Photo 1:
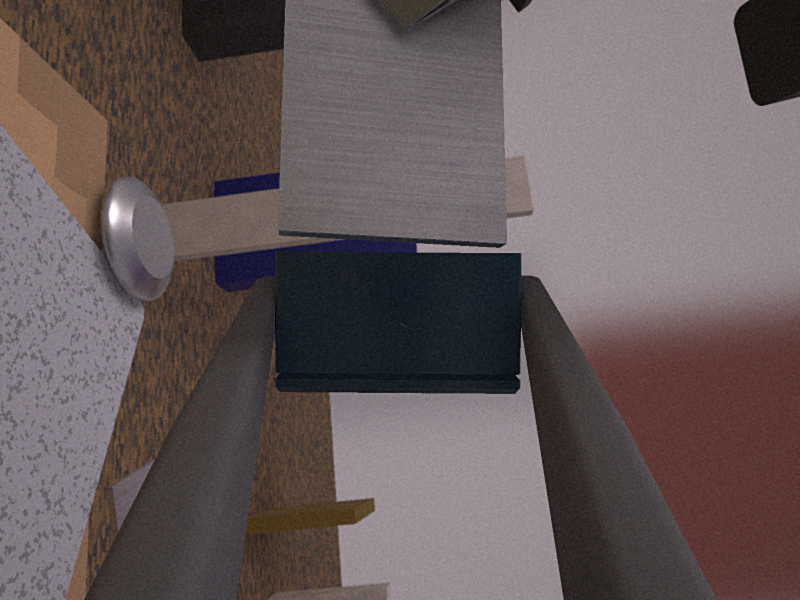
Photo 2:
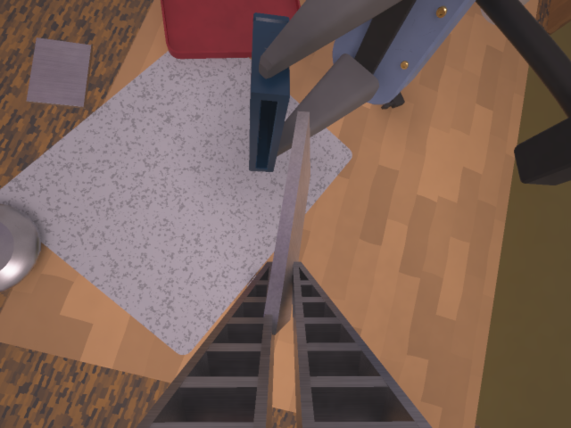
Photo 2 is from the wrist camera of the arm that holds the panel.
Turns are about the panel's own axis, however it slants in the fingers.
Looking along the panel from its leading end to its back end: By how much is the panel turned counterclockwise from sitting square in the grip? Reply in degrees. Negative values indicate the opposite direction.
-6
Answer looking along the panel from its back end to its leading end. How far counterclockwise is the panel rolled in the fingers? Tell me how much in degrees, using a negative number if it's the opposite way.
6
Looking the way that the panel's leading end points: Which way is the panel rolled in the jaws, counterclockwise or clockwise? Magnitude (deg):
6° counterclockwise
